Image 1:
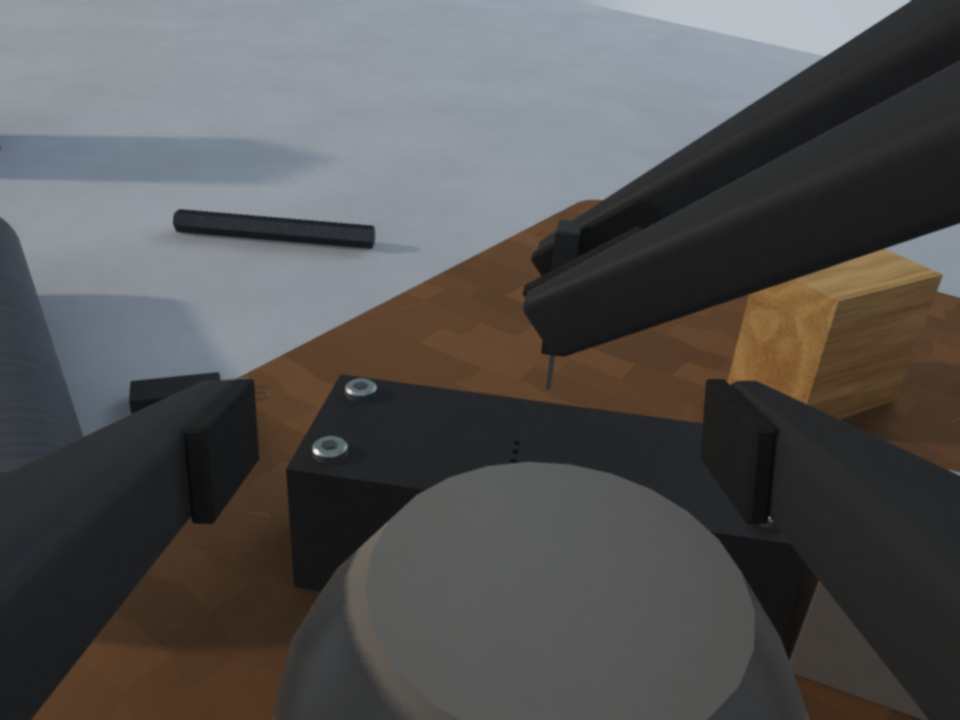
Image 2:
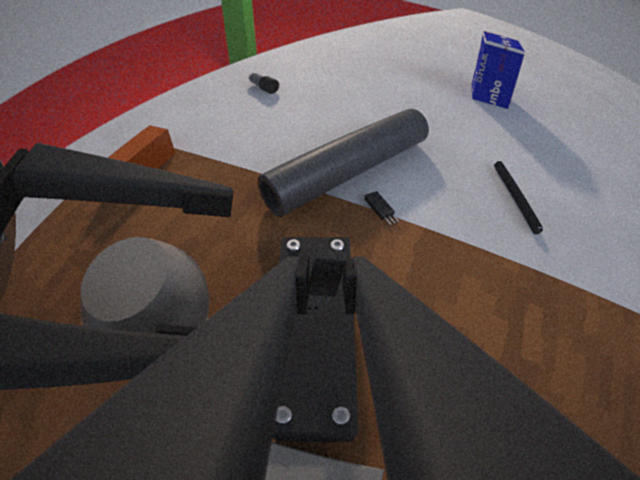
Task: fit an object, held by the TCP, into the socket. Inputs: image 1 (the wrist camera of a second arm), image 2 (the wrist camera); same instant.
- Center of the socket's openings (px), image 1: (515, 451)
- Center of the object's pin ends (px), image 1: (549, 382)
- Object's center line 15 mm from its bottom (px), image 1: (560, 295)
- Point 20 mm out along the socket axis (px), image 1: (526, 347)
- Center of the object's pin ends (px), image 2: (319, 301)
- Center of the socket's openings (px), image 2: (309, 308)
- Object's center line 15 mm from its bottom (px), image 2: (325, 276)
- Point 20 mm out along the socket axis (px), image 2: (307, 278)
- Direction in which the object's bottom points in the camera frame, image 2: [-0.14, 0.63, 0.77]
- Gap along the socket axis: 12 mm
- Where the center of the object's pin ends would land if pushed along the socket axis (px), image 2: (319, 317)
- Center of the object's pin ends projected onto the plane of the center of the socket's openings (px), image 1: (542, 441)
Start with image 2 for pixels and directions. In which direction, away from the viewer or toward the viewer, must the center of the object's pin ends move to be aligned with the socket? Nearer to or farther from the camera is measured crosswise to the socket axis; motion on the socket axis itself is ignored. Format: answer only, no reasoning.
Away
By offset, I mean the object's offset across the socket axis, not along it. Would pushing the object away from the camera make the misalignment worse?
No
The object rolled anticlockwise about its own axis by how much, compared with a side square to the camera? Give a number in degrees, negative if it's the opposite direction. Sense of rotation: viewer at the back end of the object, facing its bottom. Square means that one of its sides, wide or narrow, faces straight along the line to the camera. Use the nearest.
11.6
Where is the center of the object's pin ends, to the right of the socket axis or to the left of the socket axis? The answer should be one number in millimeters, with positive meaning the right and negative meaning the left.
4
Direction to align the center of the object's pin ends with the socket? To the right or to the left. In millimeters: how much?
4 mm left
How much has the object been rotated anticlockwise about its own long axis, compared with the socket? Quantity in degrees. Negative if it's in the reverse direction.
0.0
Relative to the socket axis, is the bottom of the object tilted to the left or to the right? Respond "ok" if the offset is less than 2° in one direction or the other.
Left
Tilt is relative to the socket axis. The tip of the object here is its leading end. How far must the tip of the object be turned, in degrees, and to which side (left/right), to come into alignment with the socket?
8.2 degrees, right
